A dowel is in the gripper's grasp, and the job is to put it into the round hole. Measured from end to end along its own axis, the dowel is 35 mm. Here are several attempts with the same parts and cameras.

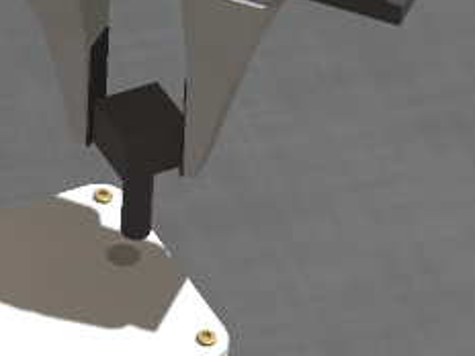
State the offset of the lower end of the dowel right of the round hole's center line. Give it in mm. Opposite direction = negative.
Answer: 2
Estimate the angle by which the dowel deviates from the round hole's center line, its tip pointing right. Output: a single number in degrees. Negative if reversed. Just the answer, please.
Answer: 0.0
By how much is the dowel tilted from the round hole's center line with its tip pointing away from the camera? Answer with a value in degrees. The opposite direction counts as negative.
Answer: 0.0
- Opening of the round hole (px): [123, 252]

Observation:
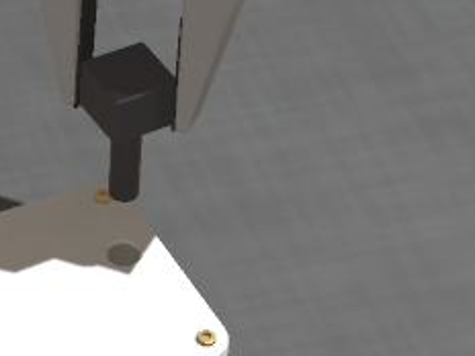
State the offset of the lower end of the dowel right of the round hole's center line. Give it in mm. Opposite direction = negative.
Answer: -1
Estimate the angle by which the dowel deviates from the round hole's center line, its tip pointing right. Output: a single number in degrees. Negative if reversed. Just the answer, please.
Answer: 0.0
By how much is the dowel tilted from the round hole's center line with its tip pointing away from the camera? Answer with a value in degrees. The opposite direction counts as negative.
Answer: 0.0
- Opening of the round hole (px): [123, 252]

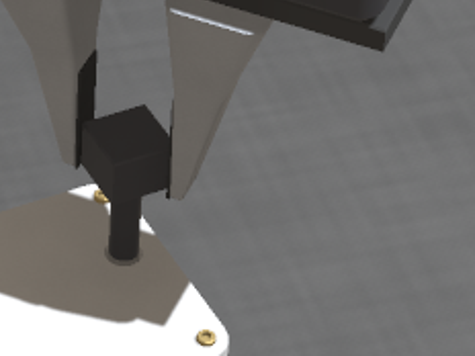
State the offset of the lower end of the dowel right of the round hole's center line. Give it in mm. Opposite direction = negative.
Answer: 0
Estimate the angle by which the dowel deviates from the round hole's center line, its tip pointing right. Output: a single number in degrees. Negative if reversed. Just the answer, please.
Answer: 0.0
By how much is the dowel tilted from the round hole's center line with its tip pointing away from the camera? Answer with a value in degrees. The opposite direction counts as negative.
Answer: 0.0
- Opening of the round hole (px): [123, 252]

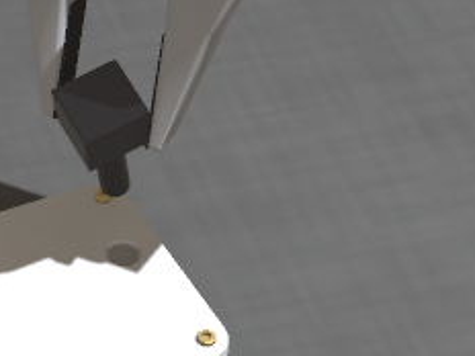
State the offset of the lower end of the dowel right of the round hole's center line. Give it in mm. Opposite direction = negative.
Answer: -3
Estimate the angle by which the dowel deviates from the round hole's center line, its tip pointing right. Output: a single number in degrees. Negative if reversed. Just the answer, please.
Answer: 7.0
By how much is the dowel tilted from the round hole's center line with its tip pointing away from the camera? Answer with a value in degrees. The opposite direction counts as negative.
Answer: 17.5
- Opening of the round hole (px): [123, 252]

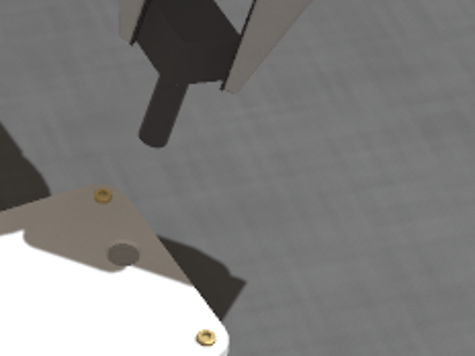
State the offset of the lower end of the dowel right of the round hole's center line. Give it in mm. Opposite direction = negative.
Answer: 5
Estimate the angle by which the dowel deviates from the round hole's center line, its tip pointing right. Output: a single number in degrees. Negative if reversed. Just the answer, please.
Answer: -13.5
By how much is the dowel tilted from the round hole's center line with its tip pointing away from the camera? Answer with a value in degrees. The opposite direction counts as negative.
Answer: -1.9
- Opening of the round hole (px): [123, 252]

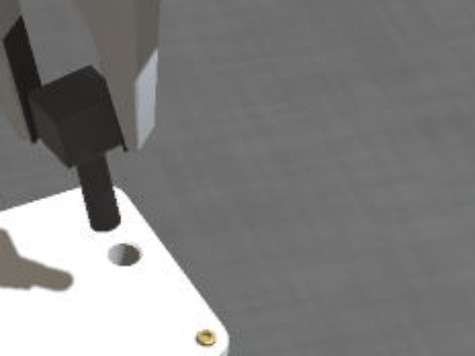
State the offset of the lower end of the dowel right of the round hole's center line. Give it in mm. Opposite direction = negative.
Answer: -4
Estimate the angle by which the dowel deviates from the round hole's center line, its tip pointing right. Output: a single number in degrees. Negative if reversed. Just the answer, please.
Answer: 13.8
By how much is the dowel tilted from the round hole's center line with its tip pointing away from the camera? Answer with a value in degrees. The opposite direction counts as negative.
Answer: -5.7
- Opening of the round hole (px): [123, 252]

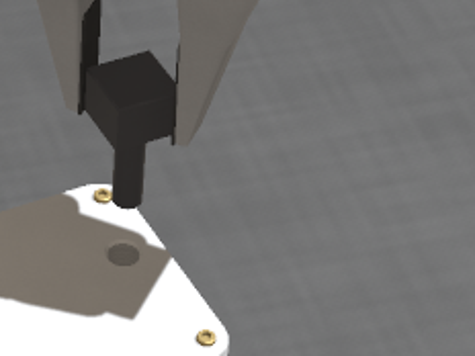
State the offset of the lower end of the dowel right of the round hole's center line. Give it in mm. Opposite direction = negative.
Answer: 0
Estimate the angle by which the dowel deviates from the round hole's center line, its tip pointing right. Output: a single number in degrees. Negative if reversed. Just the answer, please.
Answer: -0.4
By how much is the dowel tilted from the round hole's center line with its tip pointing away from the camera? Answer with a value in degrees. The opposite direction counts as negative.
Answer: 0.0
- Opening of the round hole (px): [123, 252]

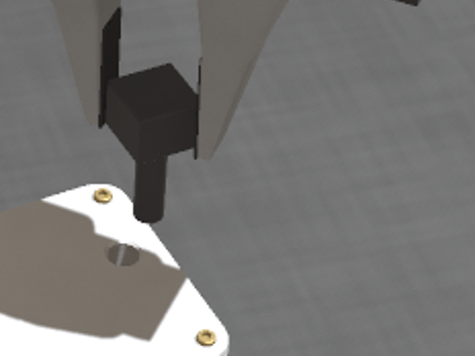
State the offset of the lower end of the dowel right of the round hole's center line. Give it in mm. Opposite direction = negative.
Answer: 5
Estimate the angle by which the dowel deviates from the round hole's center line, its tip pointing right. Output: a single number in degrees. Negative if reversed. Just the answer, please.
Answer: -0.2
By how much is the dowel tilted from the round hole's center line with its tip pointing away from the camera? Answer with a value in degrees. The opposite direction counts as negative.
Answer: -0.8
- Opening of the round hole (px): [123, 252]
